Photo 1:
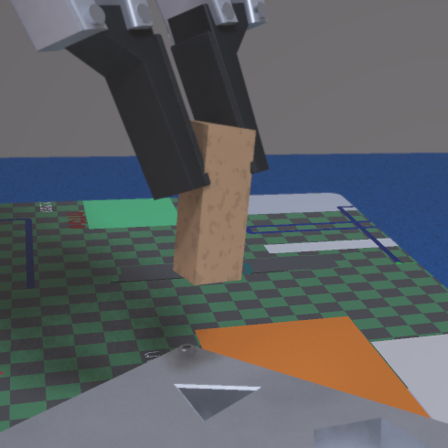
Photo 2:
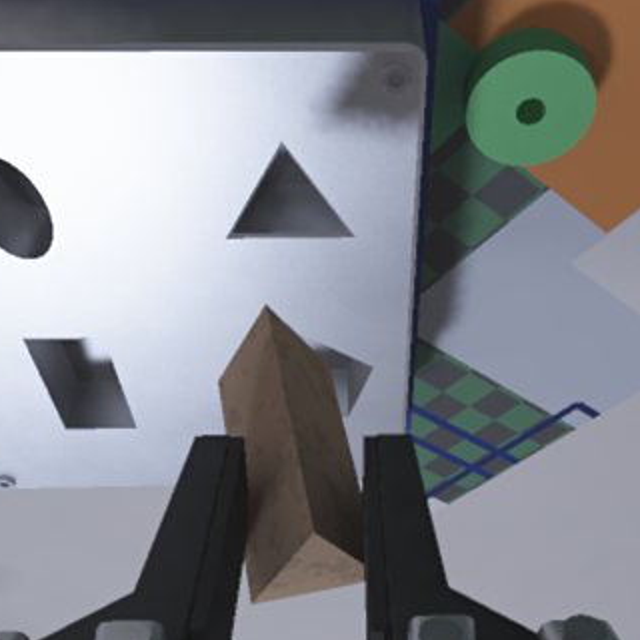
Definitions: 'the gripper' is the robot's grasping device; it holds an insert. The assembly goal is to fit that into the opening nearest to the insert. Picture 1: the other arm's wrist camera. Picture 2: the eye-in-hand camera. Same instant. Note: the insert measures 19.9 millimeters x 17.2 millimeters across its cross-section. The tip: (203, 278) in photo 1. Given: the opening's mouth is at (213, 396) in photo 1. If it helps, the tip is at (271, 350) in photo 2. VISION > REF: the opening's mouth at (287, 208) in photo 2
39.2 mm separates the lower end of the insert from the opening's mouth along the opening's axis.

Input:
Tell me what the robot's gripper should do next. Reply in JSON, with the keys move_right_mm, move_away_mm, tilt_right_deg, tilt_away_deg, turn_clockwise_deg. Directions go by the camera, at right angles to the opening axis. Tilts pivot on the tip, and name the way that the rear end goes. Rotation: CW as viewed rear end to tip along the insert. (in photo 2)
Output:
{"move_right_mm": 1.5, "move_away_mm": 0.3, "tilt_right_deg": -11, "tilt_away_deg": 2, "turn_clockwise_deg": -1}
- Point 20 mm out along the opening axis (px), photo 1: (210, 337)
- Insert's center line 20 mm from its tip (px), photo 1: (209, 209)
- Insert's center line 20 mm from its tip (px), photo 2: (289, 442)
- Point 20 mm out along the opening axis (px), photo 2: (284, 276)
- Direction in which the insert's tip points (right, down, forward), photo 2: [-0.23, -0.77, 0.60]
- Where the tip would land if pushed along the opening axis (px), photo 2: (280, 206)
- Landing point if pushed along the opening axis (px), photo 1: (208, 398)
